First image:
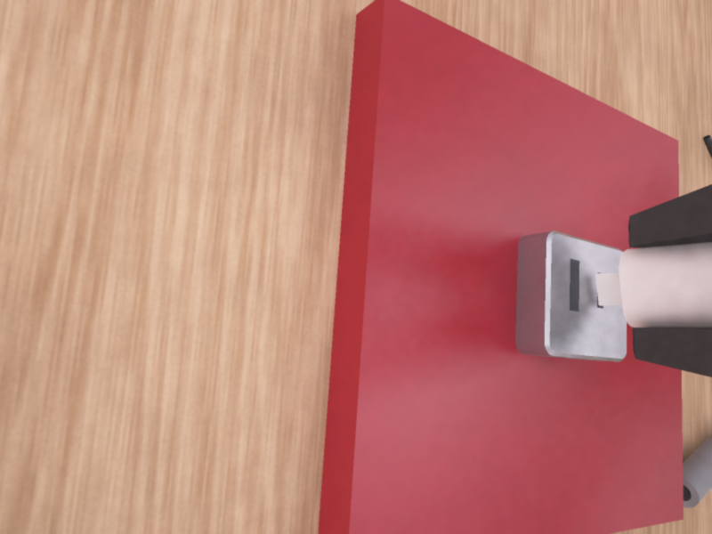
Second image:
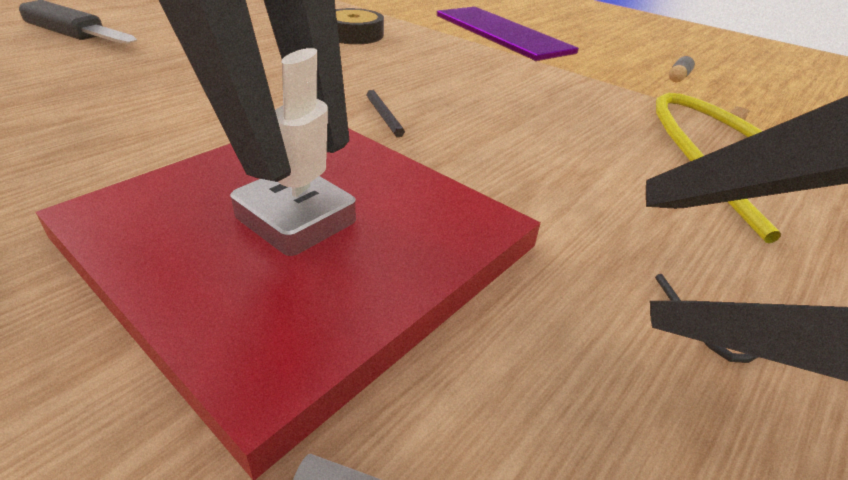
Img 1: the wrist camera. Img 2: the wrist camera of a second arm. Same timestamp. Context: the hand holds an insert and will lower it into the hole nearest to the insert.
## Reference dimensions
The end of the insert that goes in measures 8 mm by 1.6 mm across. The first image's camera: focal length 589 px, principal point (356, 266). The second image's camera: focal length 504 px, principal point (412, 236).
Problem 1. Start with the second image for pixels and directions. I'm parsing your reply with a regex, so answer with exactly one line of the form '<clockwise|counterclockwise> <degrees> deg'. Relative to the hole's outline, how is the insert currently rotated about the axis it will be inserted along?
counterclockwise 14 deg

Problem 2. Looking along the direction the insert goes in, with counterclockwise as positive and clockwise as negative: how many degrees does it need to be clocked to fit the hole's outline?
-14°

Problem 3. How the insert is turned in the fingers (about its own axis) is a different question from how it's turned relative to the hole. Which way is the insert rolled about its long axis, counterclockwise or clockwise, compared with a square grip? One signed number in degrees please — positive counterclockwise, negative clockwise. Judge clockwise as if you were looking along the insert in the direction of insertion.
9

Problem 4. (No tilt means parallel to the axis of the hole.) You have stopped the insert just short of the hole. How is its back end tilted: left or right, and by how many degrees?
Right, 4°

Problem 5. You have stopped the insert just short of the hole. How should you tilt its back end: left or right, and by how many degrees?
Left, 4°

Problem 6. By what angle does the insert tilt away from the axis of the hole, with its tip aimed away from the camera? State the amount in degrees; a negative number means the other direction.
6

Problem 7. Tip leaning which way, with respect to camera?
Away from the camera.

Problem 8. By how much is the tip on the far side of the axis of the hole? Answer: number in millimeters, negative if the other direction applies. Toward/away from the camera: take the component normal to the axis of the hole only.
2.0

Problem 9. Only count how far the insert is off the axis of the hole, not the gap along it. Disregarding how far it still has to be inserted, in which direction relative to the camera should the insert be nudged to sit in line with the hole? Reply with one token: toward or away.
toward
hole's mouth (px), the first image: (600, 290)
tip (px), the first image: (598, 289)
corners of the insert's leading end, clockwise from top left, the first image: (595, 274), (598, 274), (601, 304), (598, 304)
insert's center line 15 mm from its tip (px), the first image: (660, 287)
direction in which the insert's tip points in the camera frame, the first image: [-0.66, 0.07, 0.75]
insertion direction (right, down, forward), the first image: [-0.57, 0.08, 0.82]
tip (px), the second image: (301, 191)
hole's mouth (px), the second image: (306, 196)
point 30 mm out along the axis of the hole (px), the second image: (299, 114)
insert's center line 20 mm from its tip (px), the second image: (300, 141)
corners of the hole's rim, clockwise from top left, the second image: (293, 200), (314, 190), (319, 193), (298, 203)
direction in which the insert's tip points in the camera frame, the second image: [-0.14, 0.73, 0.67]
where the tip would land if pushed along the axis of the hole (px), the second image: (301, 193)
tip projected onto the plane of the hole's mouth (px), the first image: (594, 289)
